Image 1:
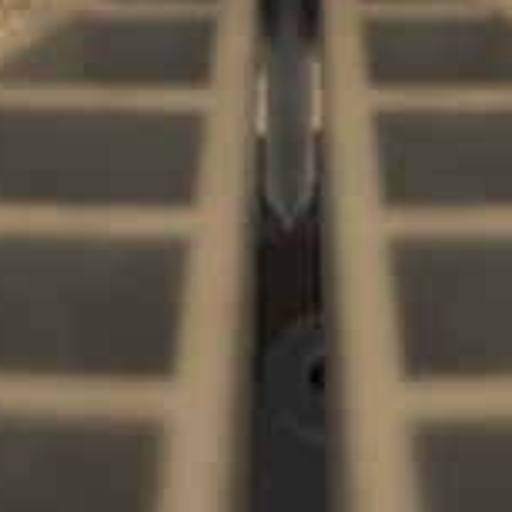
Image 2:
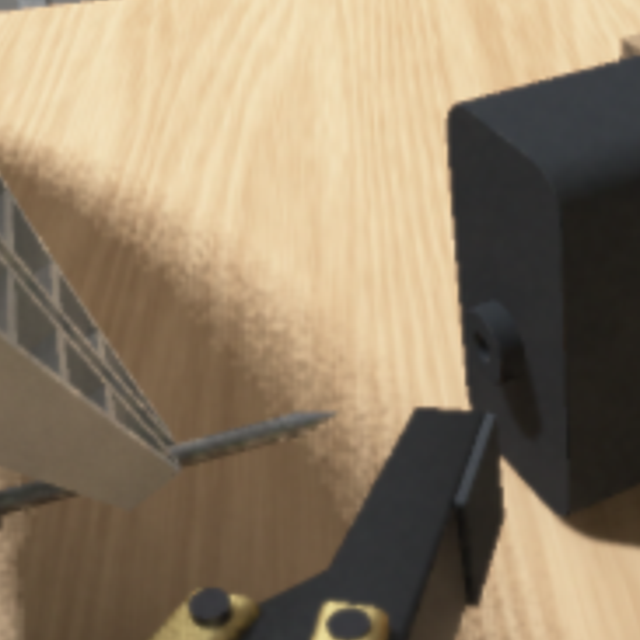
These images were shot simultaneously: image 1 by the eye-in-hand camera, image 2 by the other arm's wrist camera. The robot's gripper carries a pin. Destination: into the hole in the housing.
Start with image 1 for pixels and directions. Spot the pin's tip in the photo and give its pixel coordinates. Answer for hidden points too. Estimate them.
(288, 223)
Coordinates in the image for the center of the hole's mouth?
(329, 369)
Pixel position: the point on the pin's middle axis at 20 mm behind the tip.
(289, 96)
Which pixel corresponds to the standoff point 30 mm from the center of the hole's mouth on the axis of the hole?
(282, 240)
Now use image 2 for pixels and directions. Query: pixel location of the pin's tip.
(336, 413)
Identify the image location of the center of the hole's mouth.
(481, 347)
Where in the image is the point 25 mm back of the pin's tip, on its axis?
(192, 452)
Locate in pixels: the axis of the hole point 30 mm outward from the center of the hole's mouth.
(321, 405)
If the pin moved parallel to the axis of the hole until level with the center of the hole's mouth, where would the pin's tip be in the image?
(482, 360)
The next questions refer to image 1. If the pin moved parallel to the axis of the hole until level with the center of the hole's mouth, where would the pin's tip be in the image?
(330, 343)
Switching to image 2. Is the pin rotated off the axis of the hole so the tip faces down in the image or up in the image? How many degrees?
4° down
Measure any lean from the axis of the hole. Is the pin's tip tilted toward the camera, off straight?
Yes.
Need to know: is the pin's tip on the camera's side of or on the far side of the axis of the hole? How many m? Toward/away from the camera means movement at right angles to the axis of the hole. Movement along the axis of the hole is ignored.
0.0020 m to the far side
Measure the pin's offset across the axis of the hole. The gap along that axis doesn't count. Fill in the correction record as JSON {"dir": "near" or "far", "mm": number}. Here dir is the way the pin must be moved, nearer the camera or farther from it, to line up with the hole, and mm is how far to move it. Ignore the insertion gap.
{"dir": "near", "mm": 2.0}
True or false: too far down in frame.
True
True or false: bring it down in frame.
False
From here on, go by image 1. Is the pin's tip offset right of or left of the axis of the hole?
Right
